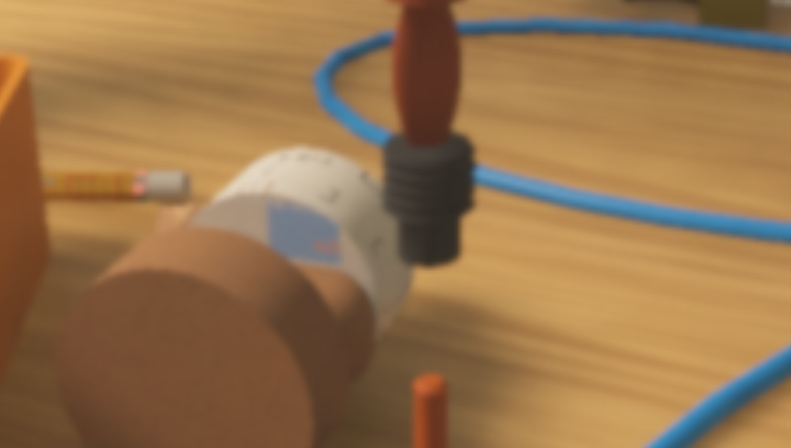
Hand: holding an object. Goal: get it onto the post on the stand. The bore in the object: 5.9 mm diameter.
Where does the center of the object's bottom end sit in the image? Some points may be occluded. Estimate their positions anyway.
(429, 255)
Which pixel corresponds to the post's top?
(431, 380)
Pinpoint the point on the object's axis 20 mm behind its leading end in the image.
(427, 136)
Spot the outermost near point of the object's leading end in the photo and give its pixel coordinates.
(429, 269)
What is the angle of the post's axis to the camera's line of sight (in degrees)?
59
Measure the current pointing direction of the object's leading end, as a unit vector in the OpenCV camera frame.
[0.02, 0.92, 0.39]
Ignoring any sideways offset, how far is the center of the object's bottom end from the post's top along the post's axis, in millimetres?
22.7 mm
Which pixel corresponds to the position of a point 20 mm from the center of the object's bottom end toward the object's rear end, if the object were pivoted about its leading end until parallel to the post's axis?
(427, 136)
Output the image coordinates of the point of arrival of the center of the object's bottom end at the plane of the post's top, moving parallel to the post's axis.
(431, 380)
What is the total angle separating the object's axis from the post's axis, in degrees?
0
